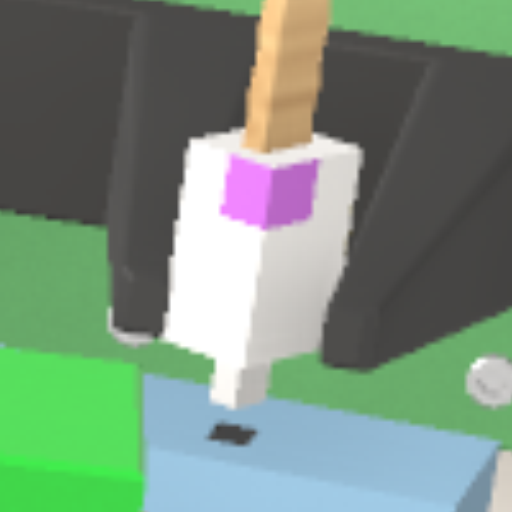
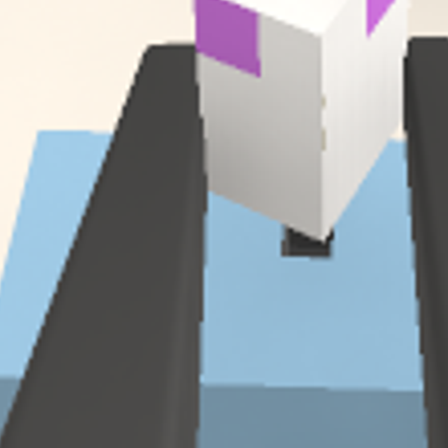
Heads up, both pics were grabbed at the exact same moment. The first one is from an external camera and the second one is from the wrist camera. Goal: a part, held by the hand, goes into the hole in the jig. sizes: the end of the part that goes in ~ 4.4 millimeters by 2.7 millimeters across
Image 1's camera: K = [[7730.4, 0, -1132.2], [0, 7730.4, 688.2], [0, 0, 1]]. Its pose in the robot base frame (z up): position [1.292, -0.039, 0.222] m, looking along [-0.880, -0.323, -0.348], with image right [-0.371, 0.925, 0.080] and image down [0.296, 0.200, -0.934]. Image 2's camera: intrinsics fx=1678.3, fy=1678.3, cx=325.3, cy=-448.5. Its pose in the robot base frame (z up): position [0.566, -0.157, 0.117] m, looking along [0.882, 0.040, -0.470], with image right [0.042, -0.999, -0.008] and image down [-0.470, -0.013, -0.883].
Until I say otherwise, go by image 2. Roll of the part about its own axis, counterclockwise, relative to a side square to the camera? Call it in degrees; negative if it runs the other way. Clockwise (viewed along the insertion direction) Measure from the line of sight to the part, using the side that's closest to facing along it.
-30
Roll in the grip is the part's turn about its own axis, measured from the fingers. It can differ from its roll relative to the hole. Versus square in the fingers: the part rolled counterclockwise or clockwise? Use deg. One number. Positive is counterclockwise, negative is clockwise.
-30
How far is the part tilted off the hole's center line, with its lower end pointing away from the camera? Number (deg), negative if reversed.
0
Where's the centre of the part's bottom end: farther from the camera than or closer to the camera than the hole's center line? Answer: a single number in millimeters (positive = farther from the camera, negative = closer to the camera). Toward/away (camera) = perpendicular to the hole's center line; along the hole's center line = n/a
-1
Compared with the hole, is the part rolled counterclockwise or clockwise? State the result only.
clockwise
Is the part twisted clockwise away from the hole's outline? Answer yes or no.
Yes
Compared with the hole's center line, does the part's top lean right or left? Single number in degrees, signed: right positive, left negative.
0
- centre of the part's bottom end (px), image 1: x=237, y=401
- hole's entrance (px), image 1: x=232, y=434
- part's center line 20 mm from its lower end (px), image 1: x=270, y=181
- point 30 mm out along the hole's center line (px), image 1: x=282, y=103
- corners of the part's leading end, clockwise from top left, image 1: x=209, y=400, x=241, y=393, x=265, y=401, x=233, y=409
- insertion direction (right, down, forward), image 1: [-0.08, 0.93, 0.35]
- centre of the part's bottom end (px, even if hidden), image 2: x=308, y=204
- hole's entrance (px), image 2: x=308, y=225
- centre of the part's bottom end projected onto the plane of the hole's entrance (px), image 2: x=309, y=232
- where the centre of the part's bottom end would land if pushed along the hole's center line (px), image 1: x=232, y=432
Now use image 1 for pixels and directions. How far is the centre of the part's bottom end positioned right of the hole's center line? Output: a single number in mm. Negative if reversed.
0
